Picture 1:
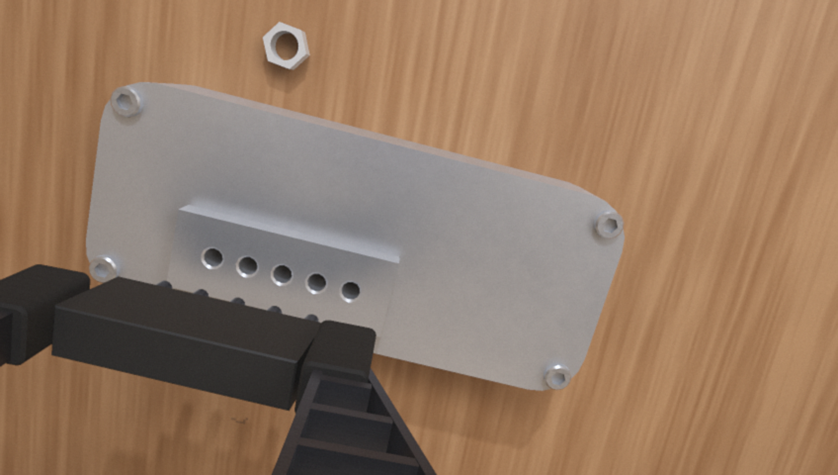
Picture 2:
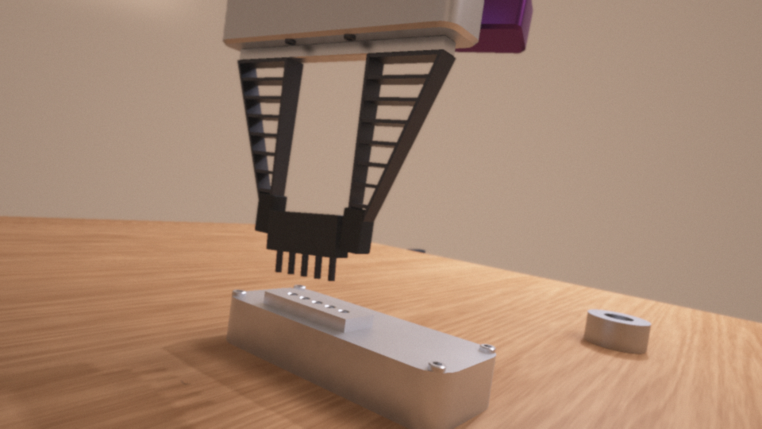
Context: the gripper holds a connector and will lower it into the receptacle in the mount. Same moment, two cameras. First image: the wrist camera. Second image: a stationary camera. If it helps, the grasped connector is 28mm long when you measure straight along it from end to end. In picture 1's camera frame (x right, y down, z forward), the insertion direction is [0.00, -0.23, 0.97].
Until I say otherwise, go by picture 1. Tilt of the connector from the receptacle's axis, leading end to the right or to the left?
Right
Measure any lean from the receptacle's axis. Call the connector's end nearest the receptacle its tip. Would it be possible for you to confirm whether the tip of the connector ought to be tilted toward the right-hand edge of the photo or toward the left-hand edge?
It ought to be tilted toward the left-hand edge.
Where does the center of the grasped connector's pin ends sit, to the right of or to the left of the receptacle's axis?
Left
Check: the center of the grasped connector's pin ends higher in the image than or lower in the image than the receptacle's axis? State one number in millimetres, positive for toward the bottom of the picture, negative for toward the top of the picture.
3.2
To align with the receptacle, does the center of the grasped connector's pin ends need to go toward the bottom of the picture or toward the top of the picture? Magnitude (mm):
Up, 3.2 mm
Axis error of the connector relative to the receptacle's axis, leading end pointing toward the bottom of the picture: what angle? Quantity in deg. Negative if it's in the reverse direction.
2
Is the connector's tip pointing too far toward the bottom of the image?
Yes
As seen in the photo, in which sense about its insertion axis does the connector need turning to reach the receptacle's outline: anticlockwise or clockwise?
clockwise
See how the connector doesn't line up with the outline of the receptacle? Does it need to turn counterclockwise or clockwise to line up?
clockwise
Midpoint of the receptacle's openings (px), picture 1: [282, 274]
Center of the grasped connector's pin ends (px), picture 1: [238, 304]
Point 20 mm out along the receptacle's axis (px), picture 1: [258, 305]
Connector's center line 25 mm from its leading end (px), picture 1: [181, 351]
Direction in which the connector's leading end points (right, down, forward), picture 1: [0.08, -0.20, 0.98]
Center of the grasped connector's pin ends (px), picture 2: [303, 276]
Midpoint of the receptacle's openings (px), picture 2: [317, 302]
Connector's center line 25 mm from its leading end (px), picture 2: [308, 220]
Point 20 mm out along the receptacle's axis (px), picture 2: [323, 258]
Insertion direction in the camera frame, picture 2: [-0.14, 0.99, 0.04]
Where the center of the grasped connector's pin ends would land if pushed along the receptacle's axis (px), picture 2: [300, 300]
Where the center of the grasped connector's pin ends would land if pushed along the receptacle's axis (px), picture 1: [252, 288]
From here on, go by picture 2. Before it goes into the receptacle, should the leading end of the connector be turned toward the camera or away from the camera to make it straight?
away
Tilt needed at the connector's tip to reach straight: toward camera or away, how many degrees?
Away, 4°
